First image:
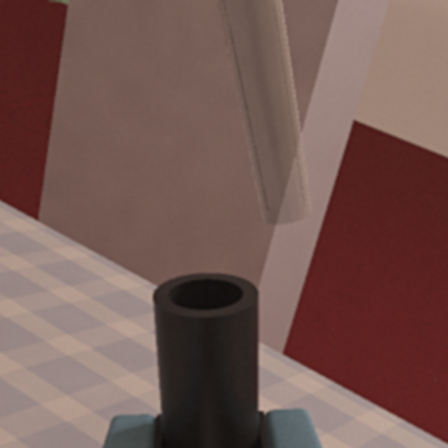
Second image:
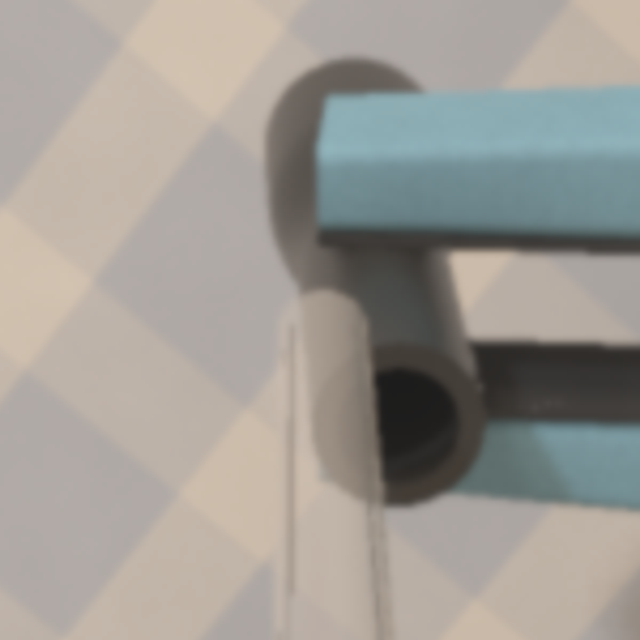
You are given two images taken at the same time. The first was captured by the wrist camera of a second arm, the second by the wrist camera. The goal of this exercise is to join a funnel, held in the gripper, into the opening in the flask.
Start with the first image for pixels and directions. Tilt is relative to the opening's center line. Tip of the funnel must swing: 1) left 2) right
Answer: 1

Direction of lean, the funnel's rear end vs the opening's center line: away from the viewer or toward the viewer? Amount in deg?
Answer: Away, 1°

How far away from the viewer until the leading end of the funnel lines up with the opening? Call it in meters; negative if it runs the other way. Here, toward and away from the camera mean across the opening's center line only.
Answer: -0.007
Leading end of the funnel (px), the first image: (287, 215)
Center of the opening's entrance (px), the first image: (205, 294)
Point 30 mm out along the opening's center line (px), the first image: (196, 44)
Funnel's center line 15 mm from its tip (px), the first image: (266, 96)
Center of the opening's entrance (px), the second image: (398, 426)
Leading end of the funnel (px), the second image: (322, 329)
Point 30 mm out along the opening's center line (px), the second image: (426, 601)
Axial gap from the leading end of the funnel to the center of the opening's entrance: 0.008 m
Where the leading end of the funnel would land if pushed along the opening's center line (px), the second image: (318, 290)
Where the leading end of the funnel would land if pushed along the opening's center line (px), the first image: (286, 272)
